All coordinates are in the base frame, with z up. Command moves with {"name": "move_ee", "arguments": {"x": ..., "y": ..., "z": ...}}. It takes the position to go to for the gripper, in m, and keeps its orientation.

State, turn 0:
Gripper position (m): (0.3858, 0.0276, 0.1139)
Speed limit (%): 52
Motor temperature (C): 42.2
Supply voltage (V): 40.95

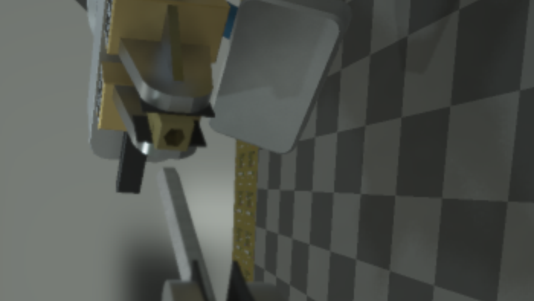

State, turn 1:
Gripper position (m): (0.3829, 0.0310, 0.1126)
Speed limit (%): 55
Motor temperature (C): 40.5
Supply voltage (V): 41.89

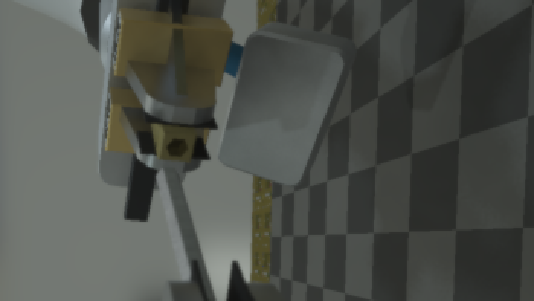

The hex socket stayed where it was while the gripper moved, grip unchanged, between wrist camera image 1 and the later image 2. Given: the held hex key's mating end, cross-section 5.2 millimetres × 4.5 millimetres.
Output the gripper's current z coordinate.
0.1126 m
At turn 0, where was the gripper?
(0.3858, 0.0276, 0.1139)
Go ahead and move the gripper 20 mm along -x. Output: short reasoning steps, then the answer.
Now at (0.3829, 0.0310, 0.1126)
Move by (-0.0200, 0.0000, 0.0000)
x: 0.3829 - 0.0200 = 0.3629
y: 0.0310 + 0.0000 = 0.0310
z: 0.1126 + 0.0000 = 0.1126
Final answer: {"name": "move_ee", "arguments": {"x": 0.3629, "y": 0.0310, "z": 0.1126}}
